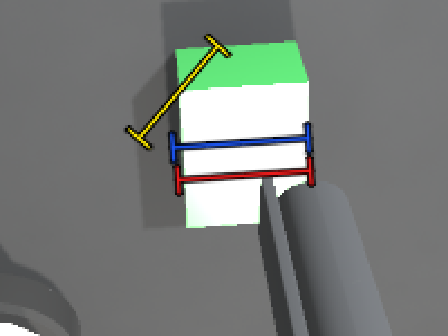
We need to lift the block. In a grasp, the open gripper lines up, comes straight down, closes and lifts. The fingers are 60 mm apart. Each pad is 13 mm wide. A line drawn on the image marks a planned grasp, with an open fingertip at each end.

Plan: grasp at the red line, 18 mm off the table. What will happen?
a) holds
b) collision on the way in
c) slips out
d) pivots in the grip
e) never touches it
a
